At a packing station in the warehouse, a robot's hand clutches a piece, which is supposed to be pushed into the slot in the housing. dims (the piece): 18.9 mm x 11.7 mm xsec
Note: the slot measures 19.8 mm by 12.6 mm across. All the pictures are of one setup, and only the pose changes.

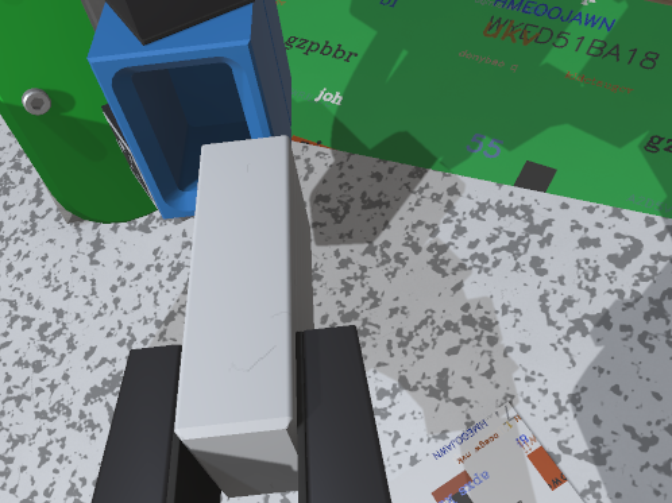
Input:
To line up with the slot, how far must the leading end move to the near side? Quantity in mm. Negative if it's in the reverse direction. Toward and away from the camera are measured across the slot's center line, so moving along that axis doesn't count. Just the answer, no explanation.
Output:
6.1
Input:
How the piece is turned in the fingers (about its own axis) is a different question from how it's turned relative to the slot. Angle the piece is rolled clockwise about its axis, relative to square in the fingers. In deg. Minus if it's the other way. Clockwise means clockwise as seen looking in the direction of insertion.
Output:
0
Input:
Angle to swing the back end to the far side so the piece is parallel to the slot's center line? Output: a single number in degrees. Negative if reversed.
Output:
-2
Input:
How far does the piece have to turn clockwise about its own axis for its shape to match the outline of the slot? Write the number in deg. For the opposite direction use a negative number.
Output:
0
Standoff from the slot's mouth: 0.6 mm

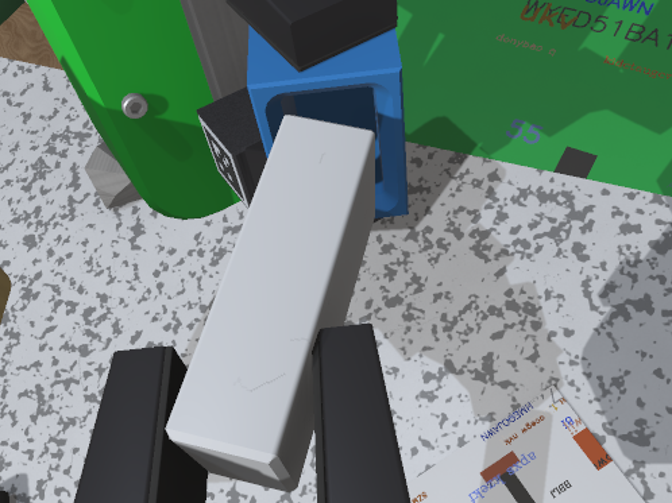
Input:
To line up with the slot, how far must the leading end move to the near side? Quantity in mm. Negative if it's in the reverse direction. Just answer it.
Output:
-1.8
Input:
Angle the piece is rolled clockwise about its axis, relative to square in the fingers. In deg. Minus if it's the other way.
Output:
4
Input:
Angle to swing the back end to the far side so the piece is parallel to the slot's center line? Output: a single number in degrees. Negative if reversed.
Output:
-10
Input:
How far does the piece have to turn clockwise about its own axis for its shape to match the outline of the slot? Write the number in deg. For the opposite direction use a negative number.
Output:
-5
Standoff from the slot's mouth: 3.2 mm

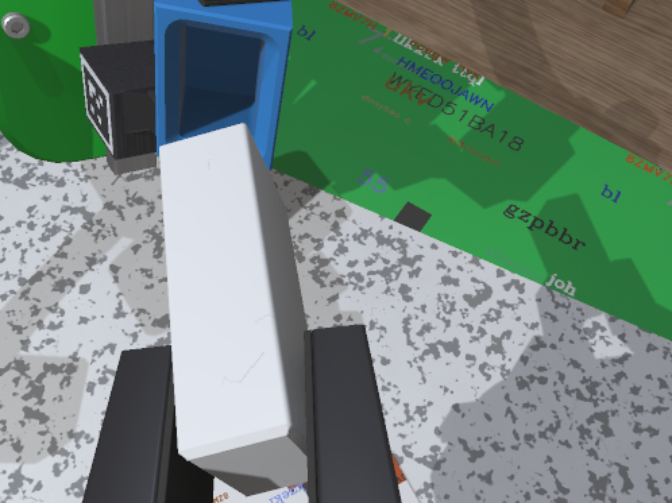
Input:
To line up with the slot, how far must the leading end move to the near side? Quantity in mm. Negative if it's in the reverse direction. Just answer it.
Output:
-0.6
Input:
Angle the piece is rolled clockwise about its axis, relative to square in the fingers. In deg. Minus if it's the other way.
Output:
-6
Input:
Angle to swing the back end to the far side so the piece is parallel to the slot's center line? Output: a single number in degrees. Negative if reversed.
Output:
-8
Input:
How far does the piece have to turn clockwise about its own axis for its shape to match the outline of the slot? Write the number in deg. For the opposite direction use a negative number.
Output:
25
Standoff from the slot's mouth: 20.0 mm

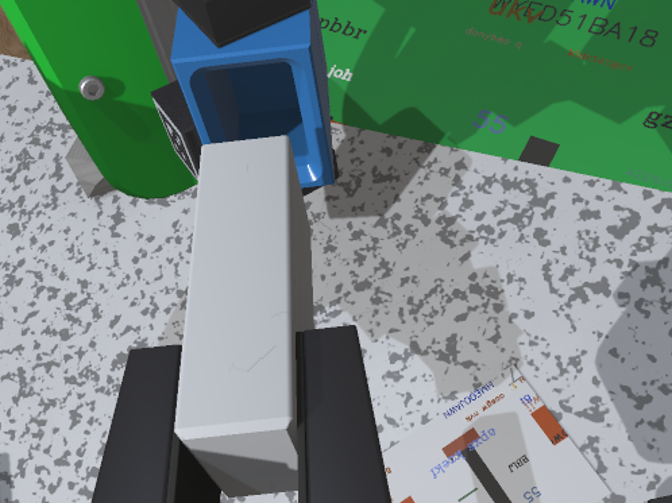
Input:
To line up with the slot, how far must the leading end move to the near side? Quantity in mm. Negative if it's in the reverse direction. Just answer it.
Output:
0.0
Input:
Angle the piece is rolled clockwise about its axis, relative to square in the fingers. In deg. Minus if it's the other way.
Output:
0
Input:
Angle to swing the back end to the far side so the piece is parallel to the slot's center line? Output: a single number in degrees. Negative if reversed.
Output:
0
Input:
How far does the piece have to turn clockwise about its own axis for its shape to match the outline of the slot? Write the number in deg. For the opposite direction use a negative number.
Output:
0
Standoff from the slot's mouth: 12.4 mm

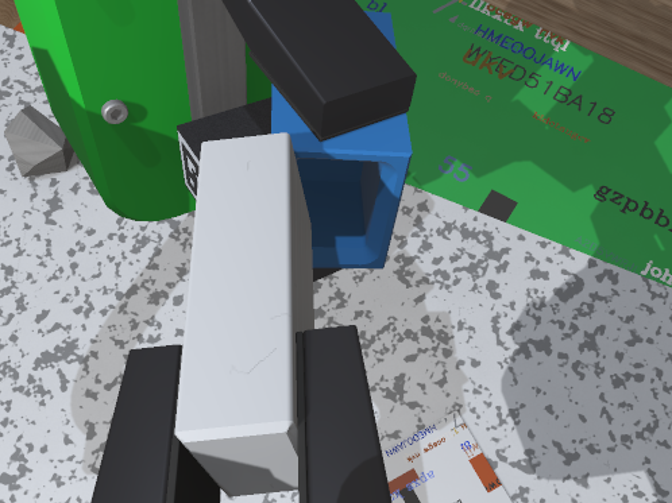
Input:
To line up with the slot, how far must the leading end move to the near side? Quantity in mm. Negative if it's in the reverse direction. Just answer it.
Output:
-7.3
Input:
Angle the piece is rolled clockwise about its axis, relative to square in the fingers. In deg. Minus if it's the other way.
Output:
0
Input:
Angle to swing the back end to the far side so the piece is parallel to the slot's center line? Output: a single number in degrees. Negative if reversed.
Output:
0
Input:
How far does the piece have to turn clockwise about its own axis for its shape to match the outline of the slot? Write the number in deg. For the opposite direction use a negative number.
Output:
12
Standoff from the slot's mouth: 0.2 mm

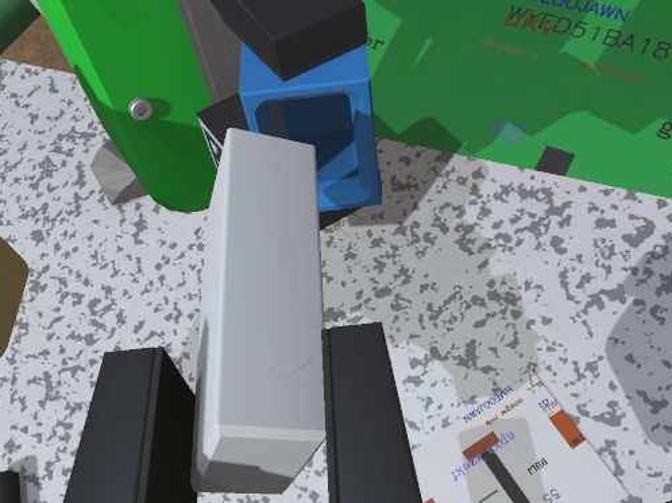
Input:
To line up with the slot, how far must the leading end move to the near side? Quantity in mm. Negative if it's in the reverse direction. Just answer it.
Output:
-6.9
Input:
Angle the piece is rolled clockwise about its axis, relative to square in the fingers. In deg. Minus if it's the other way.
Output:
25
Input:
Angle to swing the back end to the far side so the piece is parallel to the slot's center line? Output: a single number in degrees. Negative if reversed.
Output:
-2
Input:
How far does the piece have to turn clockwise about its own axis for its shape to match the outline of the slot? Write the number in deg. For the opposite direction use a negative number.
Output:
-25
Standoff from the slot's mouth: 13.3 mm

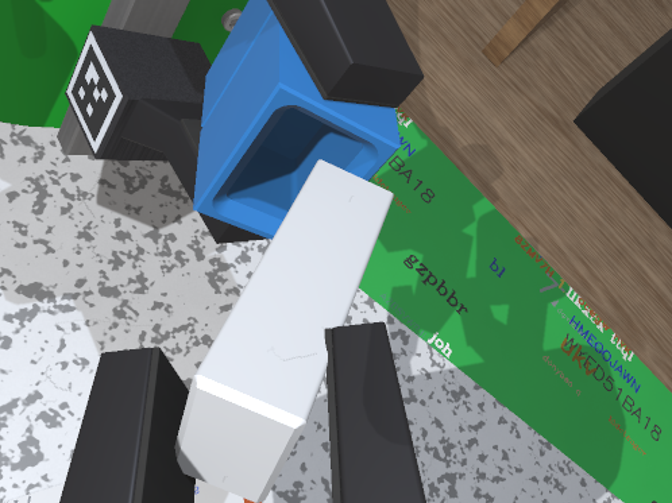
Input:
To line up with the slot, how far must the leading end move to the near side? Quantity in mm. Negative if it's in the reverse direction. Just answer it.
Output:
5.0
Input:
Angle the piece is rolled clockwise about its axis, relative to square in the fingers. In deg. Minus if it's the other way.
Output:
26
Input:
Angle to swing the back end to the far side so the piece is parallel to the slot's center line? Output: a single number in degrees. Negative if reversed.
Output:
11
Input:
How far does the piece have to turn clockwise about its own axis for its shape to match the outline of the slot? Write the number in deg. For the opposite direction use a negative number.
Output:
16
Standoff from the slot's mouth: 3.7 mm

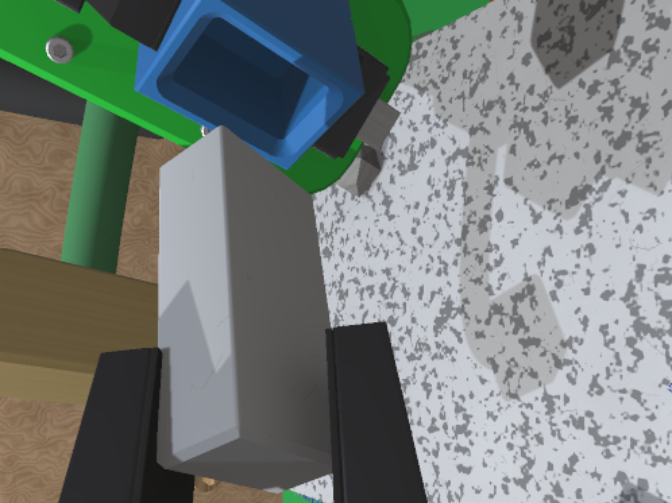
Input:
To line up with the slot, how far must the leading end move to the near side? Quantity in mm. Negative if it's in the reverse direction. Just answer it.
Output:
5.0
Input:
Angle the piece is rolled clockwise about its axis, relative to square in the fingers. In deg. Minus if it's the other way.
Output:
-29
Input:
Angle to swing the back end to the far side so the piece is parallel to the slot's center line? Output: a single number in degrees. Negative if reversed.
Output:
-1
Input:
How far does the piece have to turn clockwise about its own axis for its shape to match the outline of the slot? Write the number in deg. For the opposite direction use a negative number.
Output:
-14
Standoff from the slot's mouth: 12.4 mm
